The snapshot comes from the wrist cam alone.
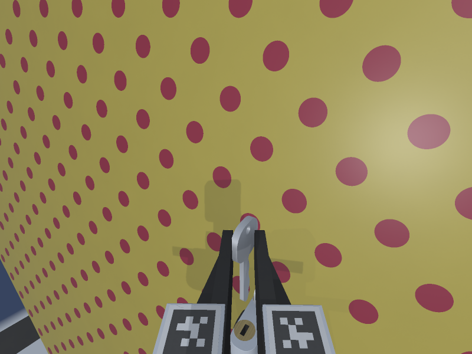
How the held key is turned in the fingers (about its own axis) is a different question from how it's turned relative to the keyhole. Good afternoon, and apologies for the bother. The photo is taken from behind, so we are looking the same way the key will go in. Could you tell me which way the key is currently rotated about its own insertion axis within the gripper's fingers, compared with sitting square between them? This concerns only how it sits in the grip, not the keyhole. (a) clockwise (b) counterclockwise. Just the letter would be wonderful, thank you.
a

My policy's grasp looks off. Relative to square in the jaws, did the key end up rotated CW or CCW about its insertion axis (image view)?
CW
